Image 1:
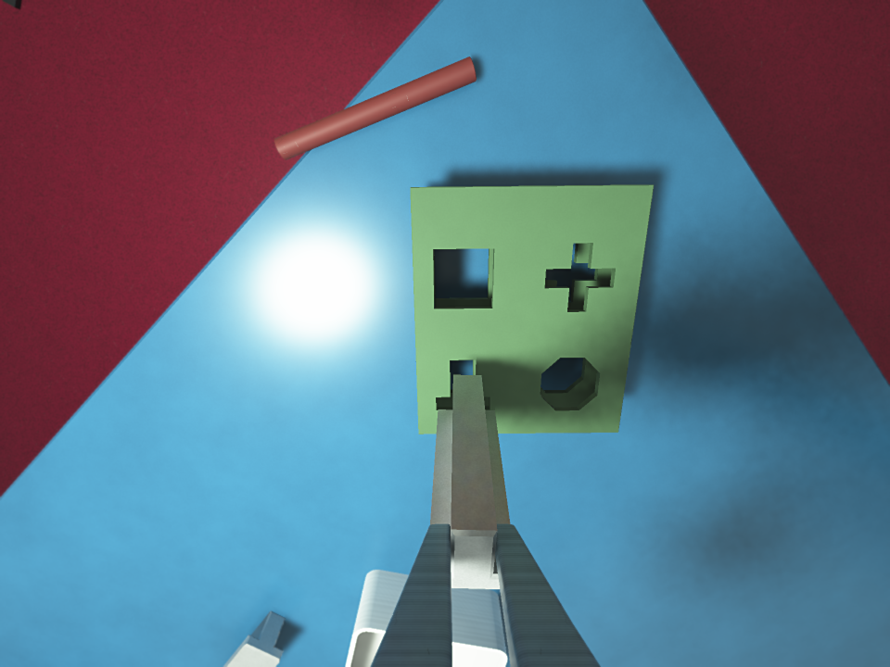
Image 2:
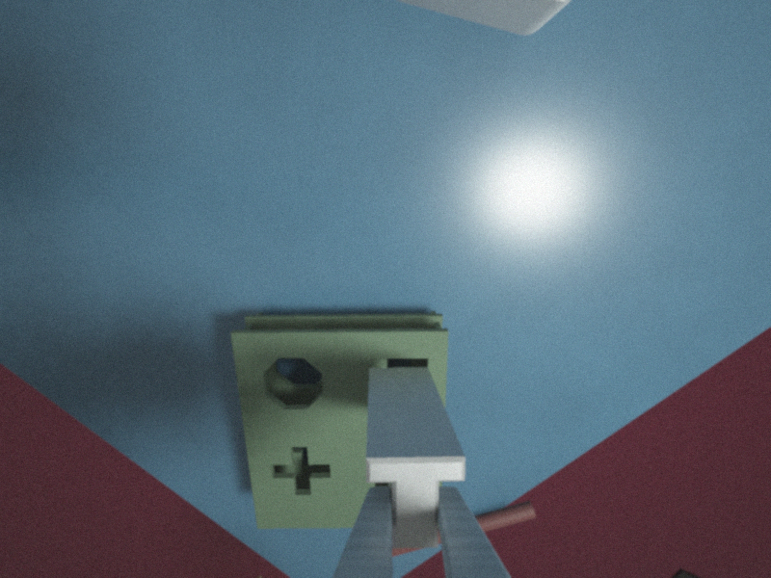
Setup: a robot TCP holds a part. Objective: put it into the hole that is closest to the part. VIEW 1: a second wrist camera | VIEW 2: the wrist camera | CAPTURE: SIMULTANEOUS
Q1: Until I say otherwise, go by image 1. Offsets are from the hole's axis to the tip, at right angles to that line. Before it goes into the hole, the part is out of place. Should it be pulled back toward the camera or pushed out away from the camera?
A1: Pulled back

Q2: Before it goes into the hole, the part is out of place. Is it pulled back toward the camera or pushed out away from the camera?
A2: Pushed out

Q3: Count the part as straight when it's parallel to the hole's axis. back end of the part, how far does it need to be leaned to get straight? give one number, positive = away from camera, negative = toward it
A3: -10°

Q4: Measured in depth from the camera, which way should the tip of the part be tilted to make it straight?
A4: Away from the camera

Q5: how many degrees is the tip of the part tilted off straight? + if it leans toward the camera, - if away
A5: +10°

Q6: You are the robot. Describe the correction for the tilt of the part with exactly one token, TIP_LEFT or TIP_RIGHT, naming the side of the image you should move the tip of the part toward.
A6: TIP_LEFT

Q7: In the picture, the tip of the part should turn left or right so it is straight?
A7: left

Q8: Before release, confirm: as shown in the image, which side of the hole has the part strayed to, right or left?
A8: Right

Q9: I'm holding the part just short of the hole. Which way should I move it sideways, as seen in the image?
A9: Left.
